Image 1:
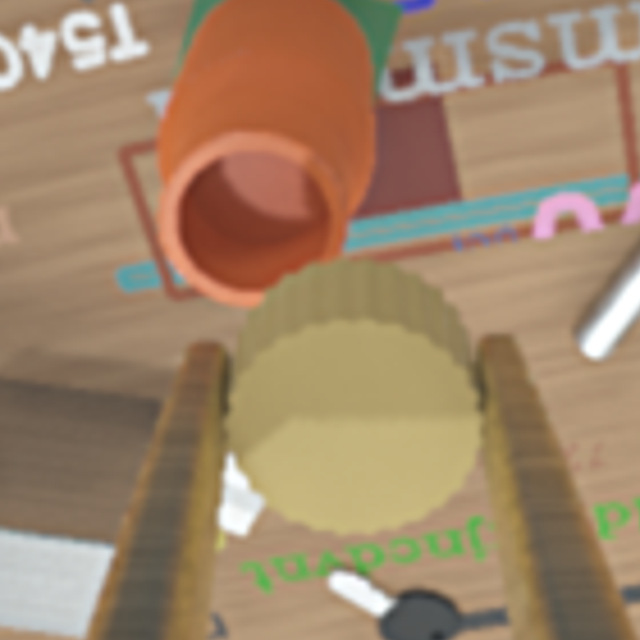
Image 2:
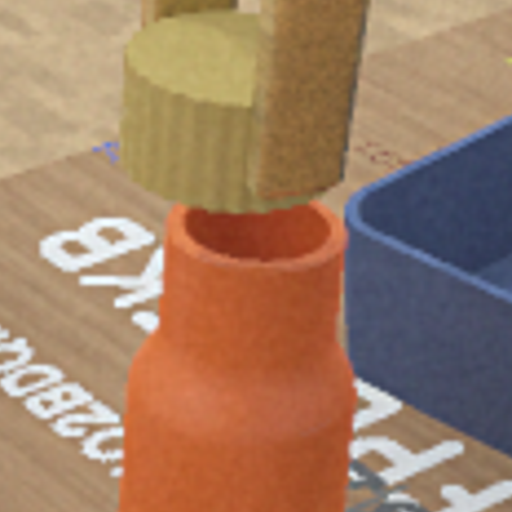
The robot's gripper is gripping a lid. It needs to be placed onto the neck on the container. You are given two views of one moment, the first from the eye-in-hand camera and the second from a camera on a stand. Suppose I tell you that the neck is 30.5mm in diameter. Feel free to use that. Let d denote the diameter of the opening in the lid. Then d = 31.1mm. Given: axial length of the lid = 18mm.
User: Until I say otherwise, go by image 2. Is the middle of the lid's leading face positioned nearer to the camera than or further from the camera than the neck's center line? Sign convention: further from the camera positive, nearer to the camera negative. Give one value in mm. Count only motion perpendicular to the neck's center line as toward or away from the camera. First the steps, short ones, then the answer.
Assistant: Image 2: leading end at x=230, y=160, neck at x=256, y=225
Image 1: leading end at x=353, y=364, neck at x=253, y=223
Let g be the gap along the axis, d the offset away from image 2's camera, and s the offset to the right in image 2
s ≈ -5.2 mm
In image 2 it looks 9.8 mm out along the axis: 0.89 g + 0.46 d = 9.8
In image 1 it looks 18.0 mm across the axis (right is positive): -0.97 d + 0.26 s = 18.0
Solving: g = 21.3 mm, d = -20.0 mm
Final answer: -20.0
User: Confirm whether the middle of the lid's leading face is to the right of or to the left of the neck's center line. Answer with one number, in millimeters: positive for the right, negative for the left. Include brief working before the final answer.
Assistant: Leading end at x=230, y=160, neck at x=256, y=225
Gap along the axis ≈ 21.5 mm
Pushed straight on, it lands at x=220, y=281
Its miss has a component of 31.4 px to the left
Scale that way ≈ 6.08 px/mm
Offset = 31.4 / 6.08 = 5.2 mm
Final answer: -5.2
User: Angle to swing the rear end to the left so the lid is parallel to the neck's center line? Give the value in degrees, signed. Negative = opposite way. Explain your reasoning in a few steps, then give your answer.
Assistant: Leading end at x=230, y=160
10 mm back along its center line: x=235, y=103
If it were straight, that would be at x=235, y=103
The difference has a component of 0.0 px to the right
At about 6.39 px/mm, that's 0.0 / 6.39 = 0.0 mm
Its rear end leans asin(0.0 / 10) = 0° that way
Final answer: 0
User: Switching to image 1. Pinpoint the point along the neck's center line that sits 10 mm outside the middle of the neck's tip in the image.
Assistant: x=248, y=250
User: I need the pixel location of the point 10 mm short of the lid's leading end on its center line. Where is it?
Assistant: x=353, y=401
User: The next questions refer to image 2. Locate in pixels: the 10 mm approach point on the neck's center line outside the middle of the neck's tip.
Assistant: x=261, y=172
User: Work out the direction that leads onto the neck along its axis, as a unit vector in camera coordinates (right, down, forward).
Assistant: [-0.11, 0.92, 0.38]
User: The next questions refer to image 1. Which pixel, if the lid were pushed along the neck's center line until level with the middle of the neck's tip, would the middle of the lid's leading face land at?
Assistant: x=352, y=296
